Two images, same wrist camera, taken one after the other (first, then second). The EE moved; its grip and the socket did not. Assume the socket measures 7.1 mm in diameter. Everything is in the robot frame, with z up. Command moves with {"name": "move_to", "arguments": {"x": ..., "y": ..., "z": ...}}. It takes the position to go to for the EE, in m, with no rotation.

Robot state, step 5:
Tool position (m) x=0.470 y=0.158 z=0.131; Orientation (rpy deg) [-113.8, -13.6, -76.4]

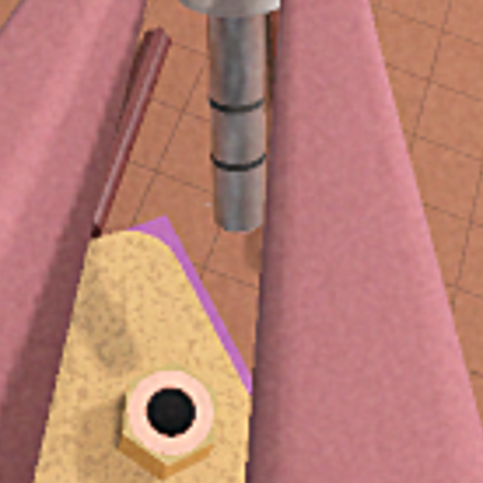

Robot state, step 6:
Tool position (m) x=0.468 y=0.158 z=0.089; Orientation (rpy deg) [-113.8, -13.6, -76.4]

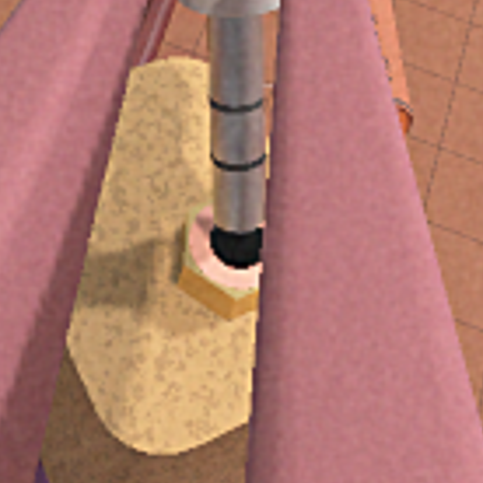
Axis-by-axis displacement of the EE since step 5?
x=-0.002 y=0.000 z=-0.042
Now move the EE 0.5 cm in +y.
{"name": "move_to", "arguments": {"x": 0.468, "y": 0.163, "z": 0.089}}
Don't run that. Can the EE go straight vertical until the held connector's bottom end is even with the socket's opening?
{"name": "move_to", "arguments": {"x": 0.468, "y": 0.158, "z": 0.086}}
